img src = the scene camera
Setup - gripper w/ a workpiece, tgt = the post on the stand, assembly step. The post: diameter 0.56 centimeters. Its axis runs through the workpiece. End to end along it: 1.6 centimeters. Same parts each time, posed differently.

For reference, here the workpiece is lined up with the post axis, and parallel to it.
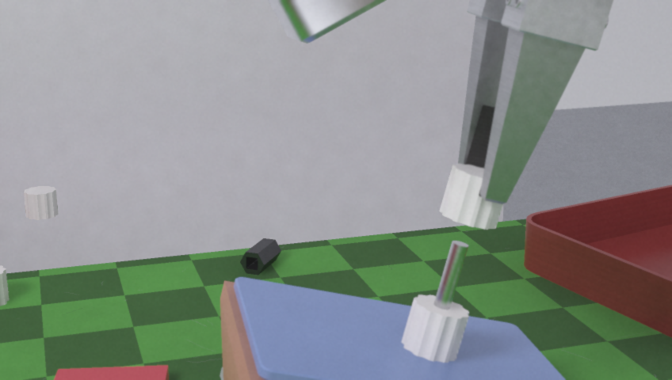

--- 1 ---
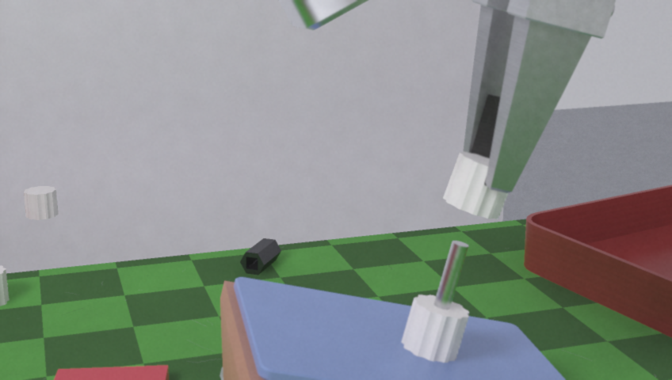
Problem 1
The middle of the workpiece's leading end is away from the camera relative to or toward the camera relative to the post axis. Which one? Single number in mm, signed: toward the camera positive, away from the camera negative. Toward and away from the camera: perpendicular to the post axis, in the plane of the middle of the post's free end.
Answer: 0

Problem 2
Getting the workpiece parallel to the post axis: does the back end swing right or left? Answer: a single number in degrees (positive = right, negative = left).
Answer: -4

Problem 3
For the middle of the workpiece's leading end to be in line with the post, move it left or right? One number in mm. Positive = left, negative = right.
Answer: 0

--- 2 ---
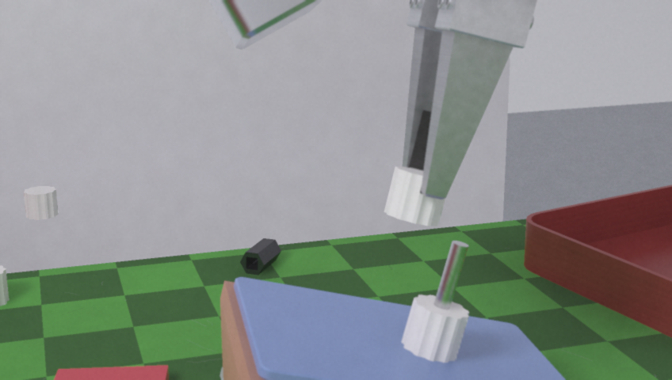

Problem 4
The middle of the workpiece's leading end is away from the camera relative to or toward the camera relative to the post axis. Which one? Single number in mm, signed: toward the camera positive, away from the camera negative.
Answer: -10

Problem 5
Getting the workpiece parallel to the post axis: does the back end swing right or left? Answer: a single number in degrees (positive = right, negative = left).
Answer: +2

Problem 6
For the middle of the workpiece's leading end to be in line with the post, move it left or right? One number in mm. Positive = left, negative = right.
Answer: -18
